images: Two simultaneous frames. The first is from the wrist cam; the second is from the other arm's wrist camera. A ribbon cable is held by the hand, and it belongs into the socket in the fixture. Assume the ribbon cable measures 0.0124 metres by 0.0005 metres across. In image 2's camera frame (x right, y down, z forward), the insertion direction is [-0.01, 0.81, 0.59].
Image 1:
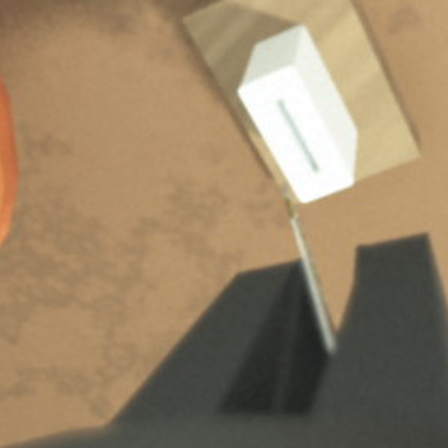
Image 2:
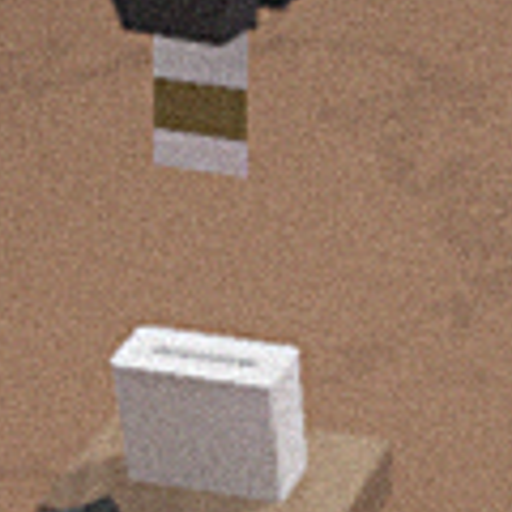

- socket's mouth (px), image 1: x=297, y=138
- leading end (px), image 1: x=298, y=225
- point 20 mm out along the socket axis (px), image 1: x=283, y=208
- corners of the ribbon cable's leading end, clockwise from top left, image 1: x=280, y=184, x=284, y=183, x=314, y=262, x=310, y=264
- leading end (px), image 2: x=200, y=170
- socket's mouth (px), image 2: x=204, y=356
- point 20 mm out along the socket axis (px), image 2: x=187, y=206
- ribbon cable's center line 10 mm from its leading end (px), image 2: x=200, y=82
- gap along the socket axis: 23.8 mm
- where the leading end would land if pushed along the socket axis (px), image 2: x=219, y=349
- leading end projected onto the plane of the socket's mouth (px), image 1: x=312, y=139
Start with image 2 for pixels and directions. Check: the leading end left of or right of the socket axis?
right
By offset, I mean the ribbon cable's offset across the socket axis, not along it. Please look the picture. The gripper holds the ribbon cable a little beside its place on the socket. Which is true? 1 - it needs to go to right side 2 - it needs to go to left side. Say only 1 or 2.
2
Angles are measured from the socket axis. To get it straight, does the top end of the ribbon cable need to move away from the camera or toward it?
Toward
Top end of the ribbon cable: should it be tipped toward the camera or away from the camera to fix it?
toward
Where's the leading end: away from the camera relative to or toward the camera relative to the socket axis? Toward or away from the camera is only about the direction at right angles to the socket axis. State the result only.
away
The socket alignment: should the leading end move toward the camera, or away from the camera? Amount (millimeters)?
1.3 mm toward
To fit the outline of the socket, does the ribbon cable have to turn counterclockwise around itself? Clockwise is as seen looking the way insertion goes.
yes
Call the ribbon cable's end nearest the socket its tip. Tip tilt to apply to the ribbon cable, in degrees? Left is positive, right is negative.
-6°
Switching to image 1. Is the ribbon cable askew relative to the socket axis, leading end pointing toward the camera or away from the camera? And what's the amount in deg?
9° away
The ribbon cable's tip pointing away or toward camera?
away
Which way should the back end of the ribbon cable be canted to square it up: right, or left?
It should be canted left.
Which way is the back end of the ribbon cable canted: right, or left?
It's canted right.
